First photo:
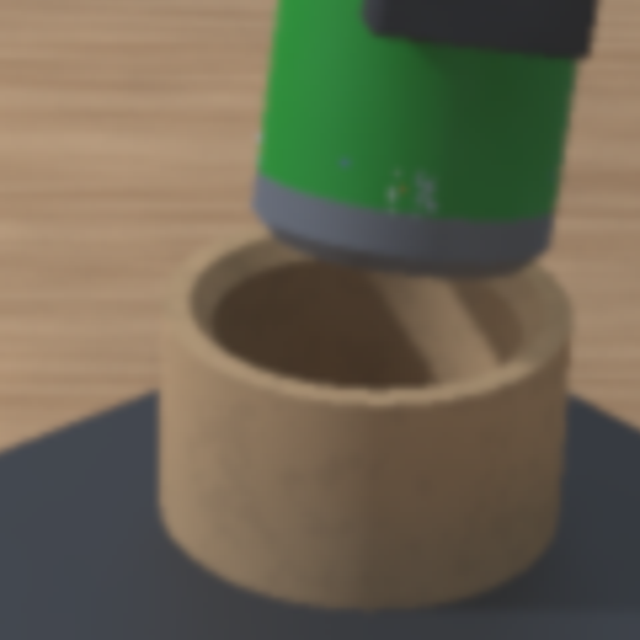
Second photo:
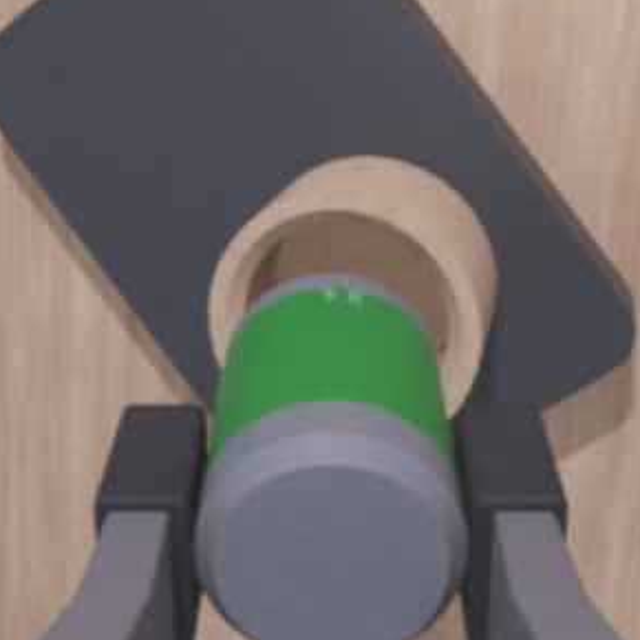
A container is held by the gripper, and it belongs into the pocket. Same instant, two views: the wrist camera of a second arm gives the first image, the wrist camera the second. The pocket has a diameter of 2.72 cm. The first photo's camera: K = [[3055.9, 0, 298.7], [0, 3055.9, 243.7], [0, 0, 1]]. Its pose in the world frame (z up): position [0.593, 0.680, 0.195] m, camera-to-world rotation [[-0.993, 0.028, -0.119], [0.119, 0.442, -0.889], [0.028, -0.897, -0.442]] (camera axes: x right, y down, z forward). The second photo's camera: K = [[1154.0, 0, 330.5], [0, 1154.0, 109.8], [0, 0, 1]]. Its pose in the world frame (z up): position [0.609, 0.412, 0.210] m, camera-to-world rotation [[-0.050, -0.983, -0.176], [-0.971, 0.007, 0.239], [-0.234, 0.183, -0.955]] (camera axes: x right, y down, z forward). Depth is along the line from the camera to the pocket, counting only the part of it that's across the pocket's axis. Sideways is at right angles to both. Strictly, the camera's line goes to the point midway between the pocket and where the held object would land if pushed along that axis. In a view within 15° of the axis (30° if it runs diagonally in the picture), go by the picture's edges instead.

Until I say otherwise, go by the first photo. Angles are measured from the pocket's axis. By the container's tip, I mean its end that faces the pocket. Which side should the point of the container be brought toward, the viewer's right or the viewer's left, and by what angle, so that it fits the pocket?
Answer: The viewer's right, 5°

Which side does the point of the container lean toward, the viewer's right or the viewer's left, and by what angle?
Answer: The viewer's left, 5°

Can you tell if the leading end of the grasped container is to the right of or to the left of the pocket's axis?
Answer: Right

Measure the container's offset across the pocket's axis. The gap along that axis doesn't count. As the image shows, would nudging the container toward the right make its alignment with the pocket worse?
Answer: Yes

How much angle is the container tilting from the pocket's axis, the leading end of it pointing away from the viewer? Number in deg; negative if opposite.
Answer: -14

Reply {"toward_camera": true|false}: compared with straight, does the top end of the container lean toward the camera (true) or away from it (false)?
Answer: {"toward_camera": false}

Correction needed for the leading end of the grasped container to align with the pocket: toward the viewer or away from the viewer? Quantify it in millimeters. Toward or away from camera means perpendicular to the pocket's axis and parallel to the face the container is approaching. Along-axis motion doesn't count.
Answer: 0 mm
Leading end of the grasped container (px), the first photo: [398, 247]
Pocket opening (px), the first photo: [367, 304]
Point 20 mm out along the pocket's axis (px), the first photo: [376, 93]
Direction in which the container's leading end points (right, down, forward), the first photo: [-0.13, 0.97, 0.21]
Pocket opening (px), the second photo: [341, 327]
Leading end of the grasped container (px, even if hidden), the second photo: [330, 362]
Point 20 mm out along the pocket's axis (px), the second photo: [300, 392]
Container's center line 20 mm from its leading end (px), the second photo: [330, 457]
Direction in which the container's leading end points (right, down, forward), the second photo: [0.00, -0.30, 0.95]
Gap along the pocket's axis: 6 mm
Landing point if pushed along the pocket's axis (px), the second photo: [340, 345]
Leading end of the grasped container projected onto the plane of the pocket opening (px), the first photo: [395, 304]
